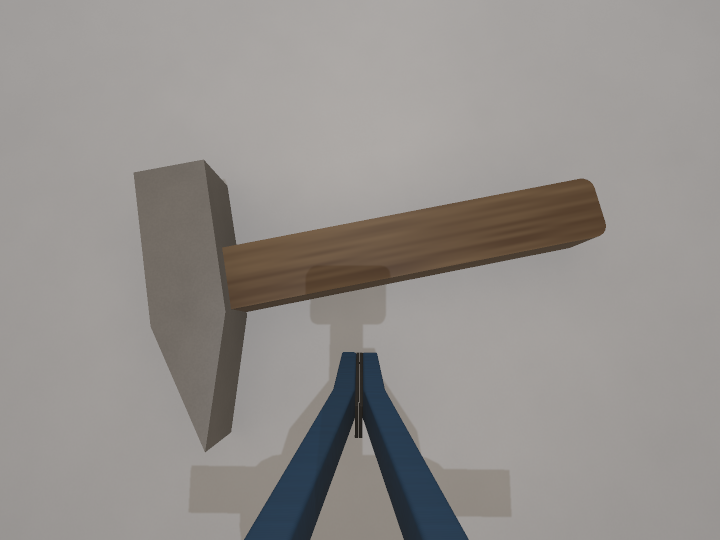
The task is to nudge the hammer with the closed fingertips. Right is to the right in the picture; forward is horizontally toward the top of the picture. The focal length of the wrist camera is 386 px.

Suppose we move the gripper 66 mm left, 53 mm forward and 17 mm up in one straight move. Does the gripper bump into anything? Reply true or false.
true

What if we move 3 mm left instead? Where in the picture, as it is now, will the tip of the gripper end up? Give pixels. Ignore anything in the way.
(353, 366)

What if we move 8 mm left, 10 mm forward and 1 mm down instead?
(341, 341)
